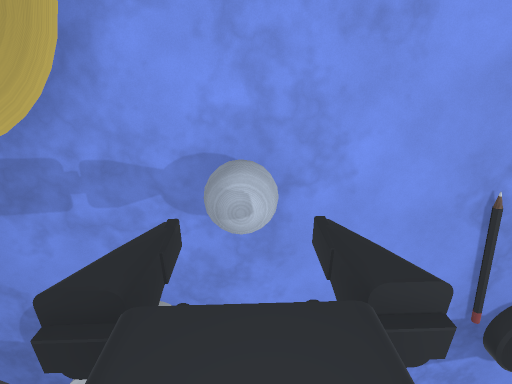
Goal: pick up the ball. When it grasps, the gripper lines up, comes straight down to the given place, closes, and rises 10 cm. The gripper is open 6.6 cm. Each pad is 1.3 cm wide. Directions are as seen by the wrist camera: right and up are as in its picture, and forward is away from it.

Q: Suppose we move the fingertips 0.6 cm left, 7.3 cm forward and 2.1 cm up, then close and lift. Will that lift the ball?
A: Yes.
